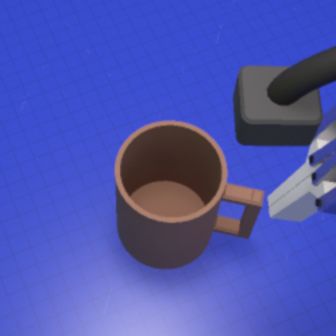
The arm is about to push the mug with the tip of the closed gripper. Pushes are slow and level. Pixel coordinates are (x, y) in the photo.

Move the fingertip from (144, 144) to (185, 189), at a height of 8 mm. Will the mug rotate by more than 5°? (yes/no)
yes
